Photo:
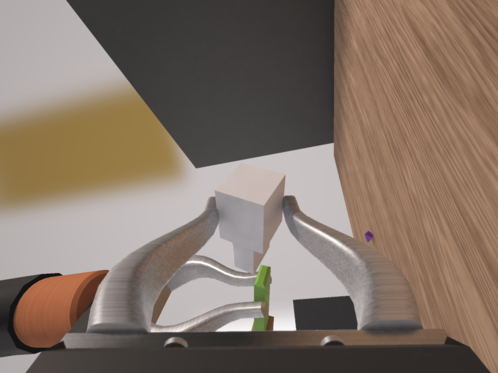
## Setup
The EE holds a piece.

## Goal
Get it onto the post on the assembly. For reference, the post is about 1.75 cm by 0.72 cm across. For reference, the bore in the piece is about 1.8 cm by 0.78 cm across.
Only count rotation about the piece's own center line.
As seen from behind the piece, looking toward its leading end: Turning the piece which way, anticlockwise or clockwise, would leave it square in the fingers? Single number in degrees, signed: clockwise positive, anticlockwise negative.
-27
